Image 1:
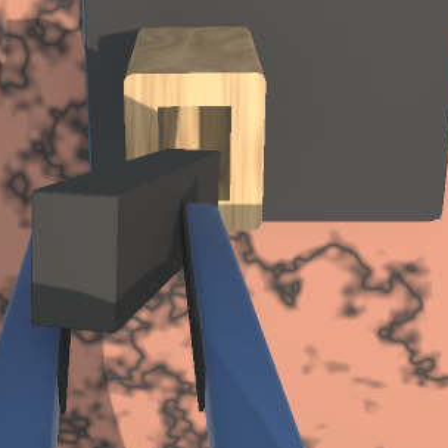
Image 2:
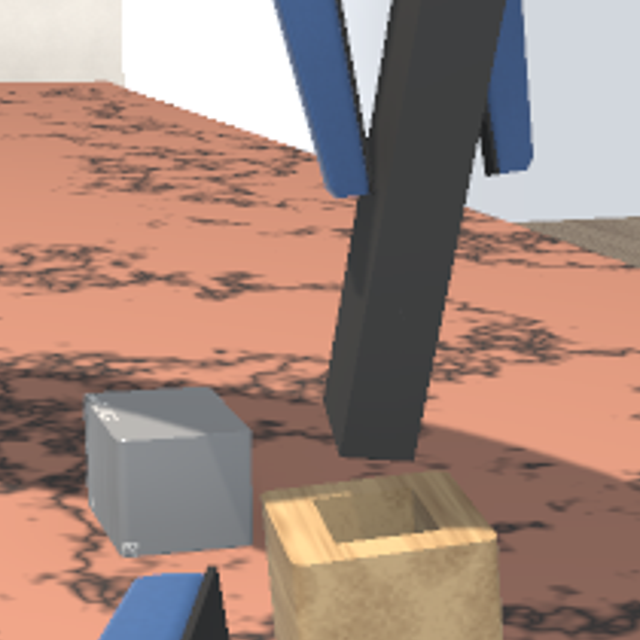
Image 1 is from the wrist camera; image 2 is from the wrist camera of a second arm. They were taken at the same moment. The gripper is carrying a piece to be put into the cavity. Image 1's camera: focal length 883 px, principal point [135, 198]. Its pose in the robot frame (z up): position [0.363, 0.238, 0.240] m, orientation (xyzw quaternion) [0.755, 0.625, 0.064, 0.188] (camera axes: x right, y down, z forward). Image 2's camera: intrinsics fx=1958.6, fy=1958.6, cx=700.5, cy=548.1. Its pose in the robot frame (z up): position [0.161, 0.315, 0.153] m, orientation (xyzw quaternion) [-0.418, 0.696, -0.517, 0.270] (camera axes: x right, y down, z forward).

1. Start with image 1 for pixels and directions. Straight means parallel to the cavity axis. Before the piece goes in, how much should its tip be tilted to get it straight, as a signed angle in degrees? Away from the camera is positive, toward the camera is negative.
-14°

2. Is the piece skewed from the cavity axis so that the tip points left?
no

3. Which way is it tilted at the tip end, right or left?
right

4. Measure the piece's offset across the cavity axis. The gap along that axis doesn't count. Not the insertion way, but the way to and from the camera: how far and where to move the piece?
3.8 mm closer to the camera
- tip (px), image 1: [192, 191]
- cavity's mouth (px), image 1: [194, 154]
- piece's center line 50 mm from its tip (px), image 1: [126, 230]
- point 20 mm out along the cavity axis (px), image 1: [194, 188]
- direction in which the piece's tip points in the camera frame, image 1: [0.25, -0.12, 0.96]
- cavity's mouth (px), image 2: [374, 514]
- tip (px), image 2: [367, 432]
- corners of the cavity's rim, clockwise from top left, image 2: [311, 499], [411, 487], [441, 530], [335, 544]
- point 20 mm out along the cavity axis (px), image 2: [364, 382]
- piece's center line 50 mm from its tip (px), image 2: [427, 107]
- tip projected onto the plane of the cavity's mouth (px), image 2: [373, 506]
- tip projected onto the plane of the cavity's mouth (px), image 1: [192, 171]
